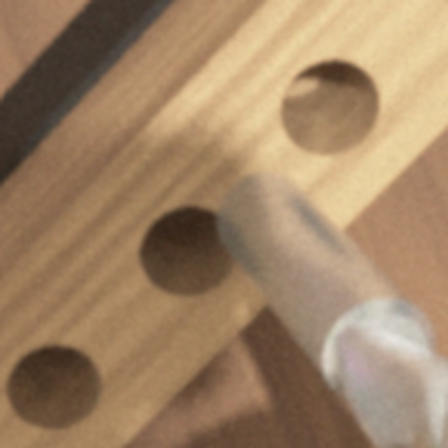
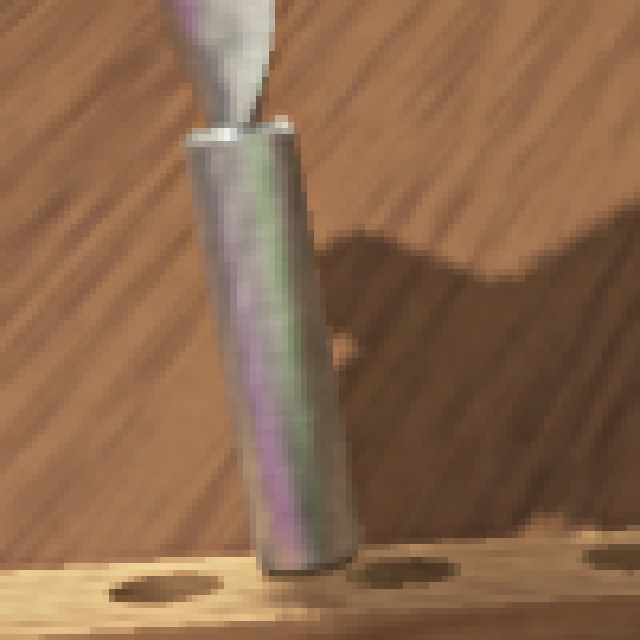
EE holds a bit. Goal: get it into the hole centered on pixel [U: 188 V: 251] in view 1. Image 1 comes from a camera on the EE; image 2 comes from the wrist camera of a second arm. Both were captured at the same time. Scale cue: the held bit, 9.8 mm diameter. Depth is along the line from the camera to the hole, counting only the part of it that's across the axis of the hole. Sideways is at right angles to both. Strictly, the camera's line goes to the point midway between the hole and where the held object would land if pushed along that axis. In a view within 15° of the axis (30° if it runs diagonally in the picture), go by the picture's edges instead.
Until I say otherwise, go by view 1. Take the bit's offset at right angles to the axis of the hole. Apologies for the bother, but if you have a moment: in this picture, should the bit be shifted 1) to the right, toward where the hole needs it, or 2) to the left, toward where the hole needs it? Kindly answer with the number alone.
2
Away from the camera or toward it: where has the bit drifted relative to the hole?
Toward it
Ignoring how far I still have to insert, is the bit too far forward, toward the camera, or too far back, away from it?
It's too far forward.
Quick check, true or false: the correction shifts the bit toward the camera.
False
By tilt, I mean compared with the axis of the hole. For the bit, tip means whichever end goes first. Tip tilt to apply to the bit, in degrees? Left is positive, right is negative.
-5°
